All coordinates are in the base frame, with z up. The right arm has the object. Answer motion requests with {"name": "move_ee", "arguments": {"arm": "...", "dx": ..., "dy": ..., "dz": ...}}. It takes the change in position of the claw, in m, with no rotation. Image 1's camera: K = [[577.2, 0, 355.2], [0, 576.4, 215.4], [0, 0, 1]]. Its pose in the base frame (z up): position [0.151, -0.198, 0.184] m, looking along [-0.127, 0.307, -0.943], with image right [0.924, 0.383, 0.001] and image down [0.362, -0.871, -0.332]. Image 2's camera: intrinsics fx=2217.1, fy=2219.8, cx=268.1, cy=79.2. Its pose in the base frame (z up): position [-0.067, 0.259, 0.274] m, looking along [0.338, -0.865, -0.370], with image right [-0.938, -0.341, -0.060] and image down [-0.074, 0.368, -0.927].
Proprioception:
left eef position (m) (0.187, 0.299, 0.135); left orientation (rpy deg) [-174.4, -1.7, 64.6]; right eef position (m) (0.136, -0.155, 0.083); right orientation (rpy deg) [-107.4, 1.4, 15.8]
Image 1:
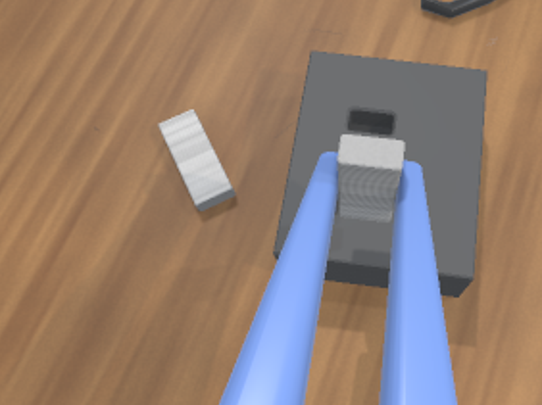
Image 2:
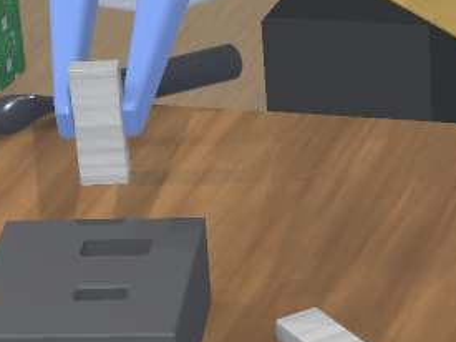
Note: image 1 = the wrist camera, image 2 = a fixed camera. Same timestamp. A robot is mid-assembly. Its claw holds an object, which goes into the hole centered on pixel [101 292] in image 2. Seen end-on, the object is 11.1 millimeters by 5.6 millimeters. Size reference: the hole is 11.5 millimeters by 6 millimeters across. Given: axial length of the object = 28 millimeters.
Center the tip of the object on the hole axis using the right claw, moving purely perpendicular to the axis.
{"name": "move_ee", "arguments": {"arm": "right", "dx": -0.009, "dy": 0.027, "dz": 0.000}}
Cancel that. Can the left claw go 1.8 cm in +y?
{"name": "move_ee", "arguments": {"arm": "left", "dx": 0.000, "dy": 0.018, "dz": 0.000}}
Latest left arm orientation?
[-174.4, -1.7, 64.6]
